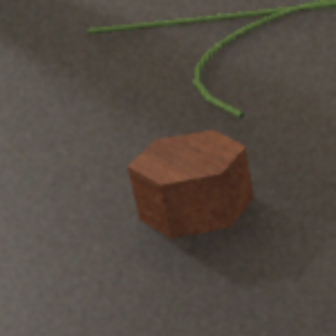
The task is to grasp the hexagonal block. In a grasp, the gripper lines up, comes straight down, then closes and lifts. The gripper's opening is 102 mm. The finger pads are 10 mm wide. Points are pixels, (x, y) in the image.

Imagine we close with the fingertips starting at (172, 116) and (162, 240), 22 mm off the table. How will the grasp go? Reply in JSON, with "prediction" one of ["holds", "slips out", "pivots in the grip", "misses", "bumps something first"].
{"prediction": "holds"}
